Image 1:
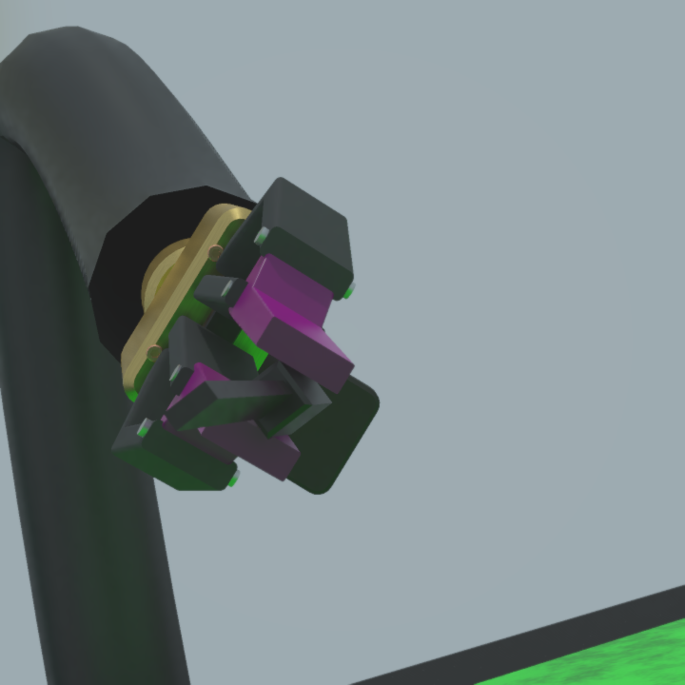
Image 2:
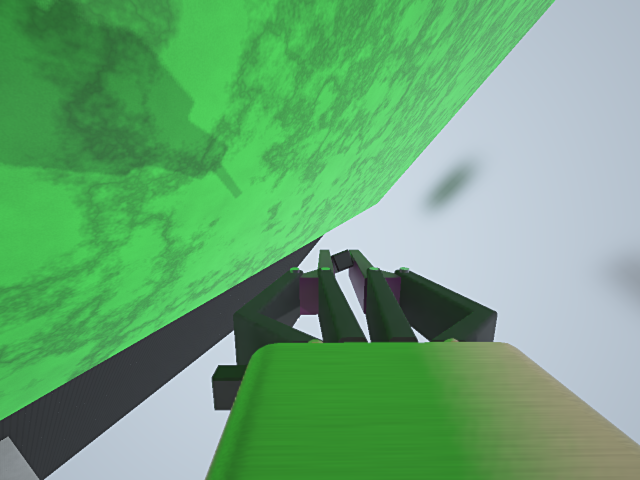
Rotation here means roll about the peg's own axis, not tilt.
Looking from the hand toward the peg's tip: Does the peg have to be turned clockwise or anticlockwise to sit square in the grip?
clockwise

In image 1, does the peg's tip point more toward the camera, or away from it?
toward

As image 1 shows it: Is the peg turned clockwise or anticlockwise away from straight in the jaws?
clockwise
